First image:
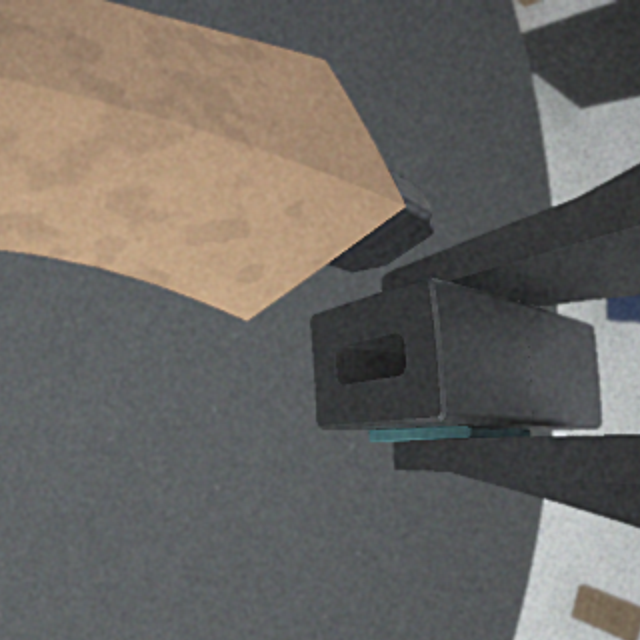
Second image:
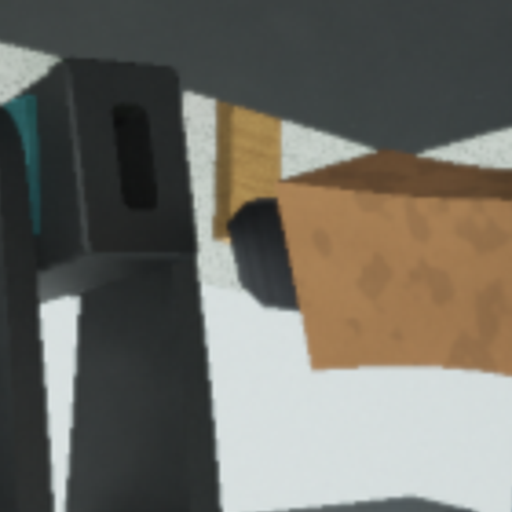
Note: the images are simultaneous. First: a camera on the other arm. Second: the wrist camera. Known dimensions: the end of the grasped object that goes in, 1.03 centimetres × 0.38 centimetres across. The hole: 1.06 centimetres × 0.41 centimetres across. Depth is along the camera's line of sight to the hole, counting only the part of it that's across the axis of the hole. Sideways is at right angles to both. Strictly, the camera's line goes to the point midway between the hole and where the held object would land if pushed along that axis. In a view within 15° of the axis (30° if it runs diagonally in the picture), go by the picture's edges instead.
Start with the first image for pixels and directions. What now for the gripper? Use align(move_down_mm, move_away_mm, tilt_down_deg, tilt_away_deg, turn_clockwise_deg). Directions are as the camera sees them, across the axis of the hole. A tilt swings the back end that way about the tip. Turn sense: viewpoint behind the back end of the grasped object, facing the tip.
align(11.9, 6.3, 4, 10, 16)
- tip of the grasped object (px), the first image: (403, 238)
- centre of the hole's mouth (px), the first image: (368, 360)
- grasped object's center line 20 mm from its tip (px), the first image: (244, 176)
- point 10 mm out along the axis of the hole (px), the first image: (293, 353)
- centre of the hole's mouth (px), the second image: (135, 156)
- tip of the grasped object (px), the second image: (243, 251)
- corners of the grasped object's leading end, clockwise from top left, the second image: (225, 220), (245, 213), (259, 282), (240, 289)
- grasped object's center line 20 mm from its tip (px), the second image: (386, 259)
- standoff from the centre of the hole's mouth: 3.1 mm
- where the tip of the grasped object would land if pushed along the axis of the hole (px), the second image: (225, 256)
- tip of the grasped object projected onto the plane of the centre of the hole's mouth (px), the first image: (424, 244)
